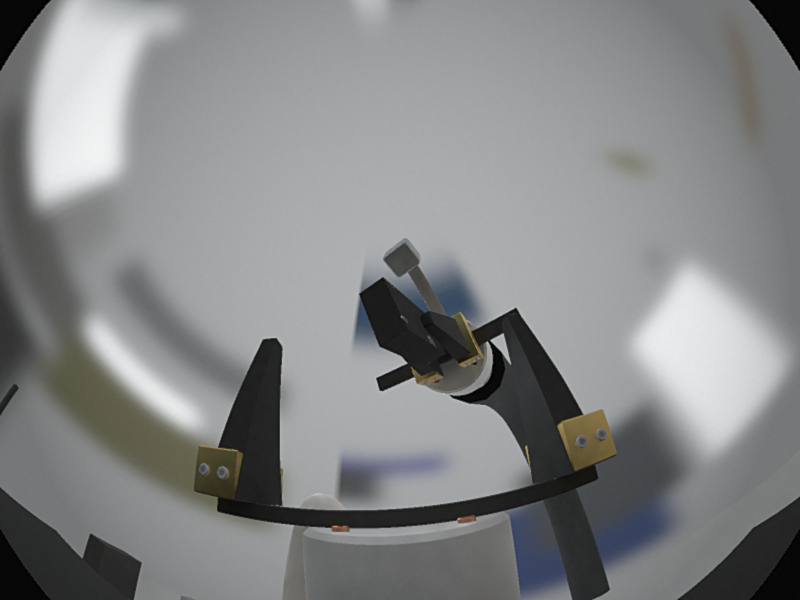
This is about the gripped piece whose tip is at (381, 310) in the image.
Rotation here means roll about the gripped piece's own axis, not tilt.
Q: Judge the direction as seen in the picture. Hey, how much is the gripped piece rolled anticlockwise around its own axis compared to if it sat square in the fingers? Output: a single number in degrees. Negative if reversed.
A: 5

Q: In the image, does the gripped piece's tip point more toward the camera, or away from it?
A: toward

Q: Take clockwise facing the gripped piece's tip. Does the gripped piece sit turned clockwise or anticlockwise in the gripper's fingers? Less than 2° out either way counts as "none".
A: anticlockwise

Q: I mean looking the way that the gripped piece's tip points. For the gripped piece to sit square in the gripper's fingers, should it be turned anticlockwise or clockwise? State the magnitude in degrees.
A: 5° anticlockwise

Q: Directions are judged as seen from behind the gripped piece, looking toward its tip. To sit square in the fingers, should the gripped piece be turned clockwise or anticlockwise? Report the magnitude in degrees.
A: 5° anticlockwise
